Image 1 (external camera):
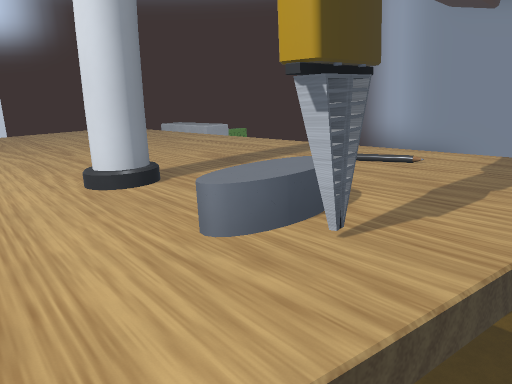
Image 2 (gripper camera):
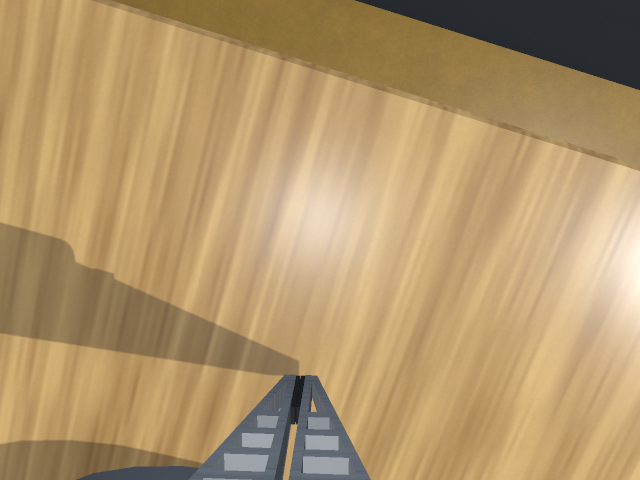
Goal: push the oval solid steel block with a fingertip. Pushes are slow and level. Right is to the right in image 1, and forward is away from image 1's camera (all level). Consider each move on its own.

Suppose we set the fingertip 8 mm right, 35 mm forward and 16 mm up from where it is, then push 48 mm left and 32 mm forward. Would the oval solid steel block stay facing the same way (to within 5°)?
Yes

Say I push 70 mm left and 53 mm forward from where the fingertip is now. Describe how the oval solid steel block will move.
It slides, and turns clockwise by about 35° (seen from above).

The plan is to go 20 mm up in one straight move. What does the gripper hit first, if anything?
Nothing

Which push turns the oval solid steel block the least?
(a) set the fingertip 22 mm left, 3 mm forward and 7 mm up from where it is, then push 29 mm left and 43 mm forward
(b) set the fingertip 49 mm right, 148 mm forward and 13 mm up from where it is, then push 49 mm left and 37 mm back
(b)

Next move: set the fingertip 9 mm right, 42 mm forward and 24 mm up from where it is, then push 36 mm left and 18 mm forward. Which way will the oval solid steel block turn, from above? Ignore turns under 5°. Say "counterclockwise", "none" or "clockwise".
none

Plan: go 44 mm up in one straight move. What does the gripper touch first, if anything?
Nothing

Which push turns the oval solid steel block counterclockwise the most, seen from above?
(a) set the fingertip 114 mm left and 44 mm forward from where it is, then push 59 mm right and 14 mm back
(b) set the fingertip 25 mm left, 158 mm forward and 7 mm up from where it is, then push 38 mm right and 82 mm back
(a)
